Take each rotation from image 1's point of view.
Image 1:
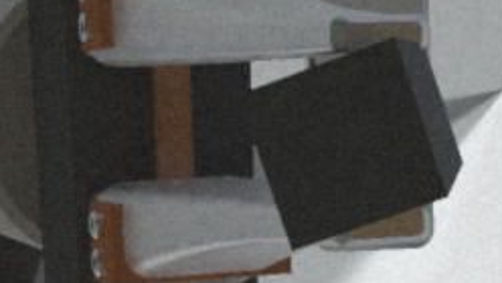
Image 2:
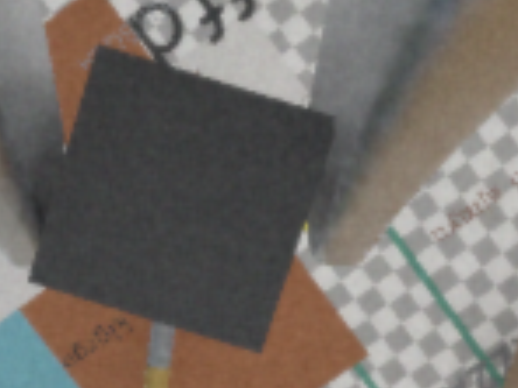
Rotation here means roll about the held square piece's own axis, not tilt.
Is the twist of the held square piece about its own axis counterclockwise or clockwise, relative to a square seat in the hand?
counterclockwise
